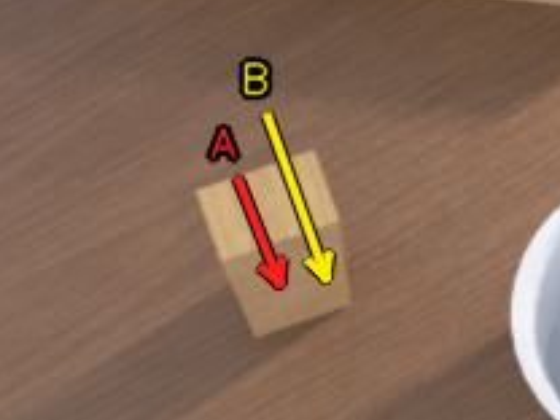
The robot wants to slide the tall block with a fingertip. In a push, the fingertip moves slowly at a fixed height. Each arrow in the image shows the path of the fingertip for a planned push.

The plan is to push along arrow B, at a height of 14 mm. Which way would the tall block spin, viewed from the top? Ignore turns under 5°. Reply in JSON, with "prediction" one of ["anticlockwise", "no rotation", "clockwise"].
{"prediction": "clockwise"}
